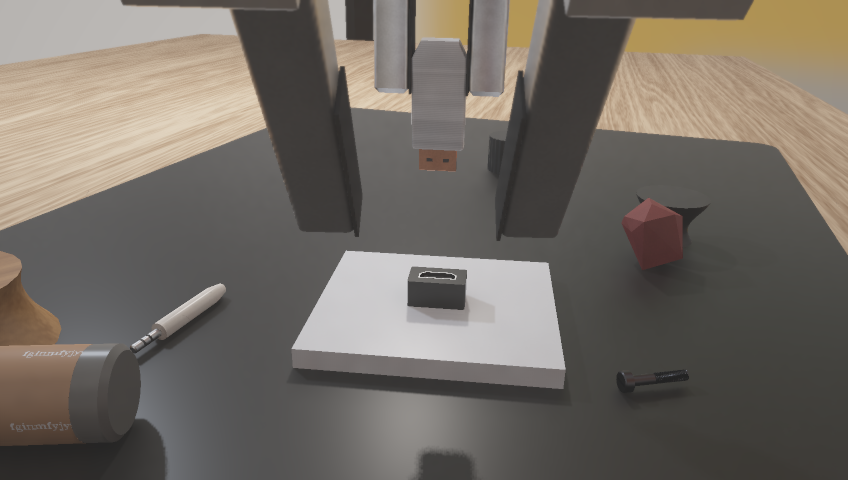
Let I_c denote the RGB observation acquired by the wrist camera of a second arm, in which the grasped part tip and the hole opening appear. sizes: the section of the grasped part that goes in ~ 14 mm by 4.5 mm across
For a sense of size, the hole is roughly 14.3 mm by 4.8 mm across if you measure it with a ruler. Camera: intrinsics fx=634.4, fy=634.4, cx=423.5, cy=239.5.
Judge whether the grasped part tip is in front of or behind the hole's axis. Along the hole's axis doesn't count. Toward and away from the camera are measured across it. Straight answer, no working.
In front
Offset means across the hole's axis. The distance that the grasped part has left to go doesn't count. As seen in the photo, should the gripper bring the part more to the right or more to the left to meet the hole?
It should bring it more to the right.
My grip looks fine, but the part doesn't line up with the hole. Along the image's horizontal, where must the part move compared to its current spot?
To the right of it.
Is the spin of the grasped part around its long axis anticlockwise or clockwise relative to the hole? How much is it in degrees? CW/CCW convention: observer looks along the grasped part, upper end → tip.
0°
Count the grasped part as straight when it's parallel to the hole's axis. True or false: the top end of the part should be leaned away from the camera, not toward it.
True
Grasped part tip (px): [437, 168]
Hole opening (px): [437, 275]
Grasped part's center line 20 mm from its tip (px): [438, 117]
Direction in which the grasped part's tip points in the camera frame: [-0.01, 0.89, 0.46]
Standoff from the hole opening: 46.3 mm
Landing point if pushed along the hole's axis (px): [435, 277]
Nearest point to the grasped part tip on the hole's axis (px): [440, 167]
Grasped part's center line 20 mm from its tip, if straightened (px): [439, 116]
